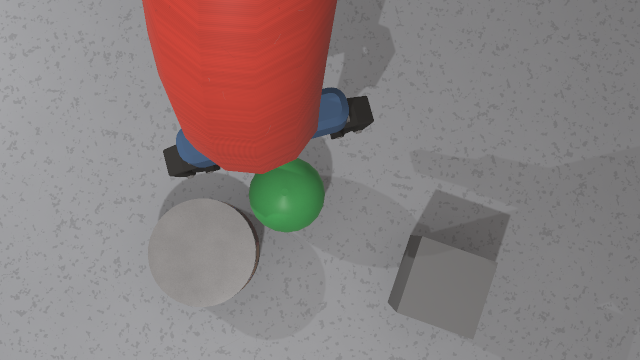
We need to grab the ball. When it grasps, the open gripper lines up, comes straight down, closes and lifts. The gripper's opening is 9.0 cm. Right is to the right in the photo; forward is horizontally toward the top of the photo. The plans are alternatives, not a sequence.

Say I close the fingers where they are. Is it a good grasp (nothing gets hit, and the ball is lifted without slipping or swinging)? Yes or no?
No

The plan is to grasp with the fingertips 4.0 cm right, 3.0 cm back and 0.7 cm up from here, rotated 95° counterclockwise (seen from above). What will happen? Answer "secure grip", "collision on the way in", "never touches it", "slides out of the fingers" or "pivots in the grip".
slides out of the fingers
